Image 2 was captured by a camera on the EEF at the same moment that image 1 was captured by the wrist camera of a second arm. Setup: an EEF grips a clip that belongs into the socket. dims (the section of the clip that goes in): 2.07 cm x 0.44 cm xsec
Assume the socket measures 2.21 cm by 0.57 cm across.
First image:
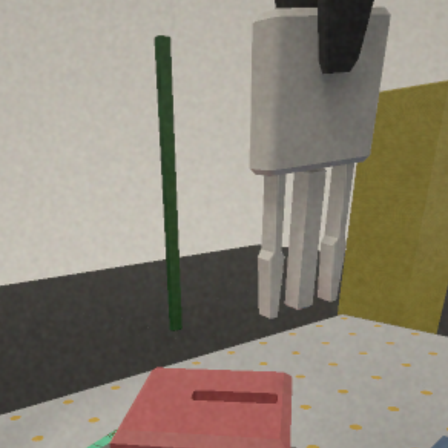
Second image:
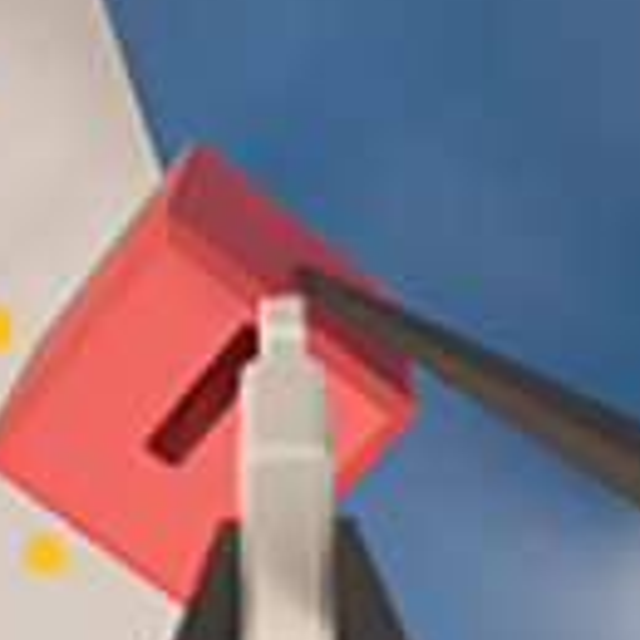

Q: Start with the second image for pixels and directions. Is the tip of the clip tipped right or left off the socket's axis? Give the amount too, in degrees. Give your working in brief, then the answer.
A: Tip at (283,381)
30 mm back along its center line: (285,495)
If it were straight, that would be at (276,487)
The difference has a component of 10.4 px right
At about 10.89 px/mm, that's 10.4 / 10.89 = 1.0 mm
Its tail end leans asin(1.0 / 30) = 2° that way, so its tip points left
Final answer: left, 2°
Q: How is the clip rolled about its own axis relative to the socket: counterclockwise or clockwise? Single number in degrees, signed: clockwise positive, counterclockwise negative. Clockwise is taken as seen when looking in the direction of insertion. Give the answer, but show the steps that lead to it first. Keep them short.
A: Across its tip, its midline runs from (263,381) to (303,380)
Matched to the socket, that would run from (268,369) to (298,392)
So it's rolled about 40° counterclockwise
Final answer: -40
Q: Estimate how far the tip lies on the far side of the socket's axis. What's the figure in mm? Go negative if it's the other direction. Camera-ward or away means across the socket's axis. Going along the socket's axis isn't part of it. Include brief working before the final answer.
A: The second image: tip at (283,381), socket at (210,397)
The first image: tip at (298,306), socket at (234,396)
Let g be the gap along the axis, d the offset away from the second image's camera, and s the offset to the right in the second image
s ≈ 8.3 mm
In the second image it looks -3.2 mm out along the axis: 0.34 g + 0.94 d - 0.06 s = -3.2
In the first image it looks 19.9 mm out along the axis: 0.89 g - 0.2 d - 0.42 s = 19.9
Solving: g = 23.7 mm, d = -11.4 mm
Final answer: -11.4
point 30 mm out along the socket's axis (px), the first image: (235,276)
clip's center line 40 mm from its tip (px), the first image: (318,76)
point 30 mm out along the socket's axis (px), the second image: (192,489)
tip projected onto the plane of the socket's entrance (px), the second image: (287,318)
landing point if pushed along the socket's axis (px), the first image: (289,401)
